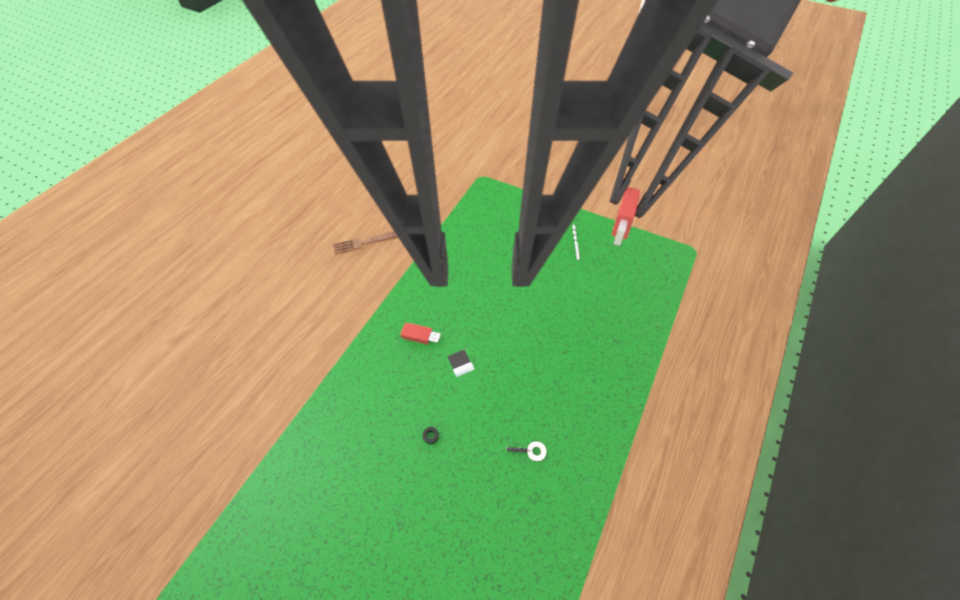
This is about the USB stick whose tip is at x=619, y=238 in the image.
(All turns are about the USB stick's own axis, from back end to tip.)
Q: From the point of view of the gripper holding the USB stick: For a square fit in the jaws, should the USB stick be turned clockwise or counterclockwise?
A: Counterclockwise

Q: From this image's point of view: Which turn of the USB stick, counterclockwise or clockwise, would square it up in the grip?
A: Clockwise

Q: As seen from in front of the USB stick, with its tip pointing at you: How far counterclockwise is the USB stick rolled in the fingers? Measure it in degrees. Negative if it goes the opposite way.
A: 17.9
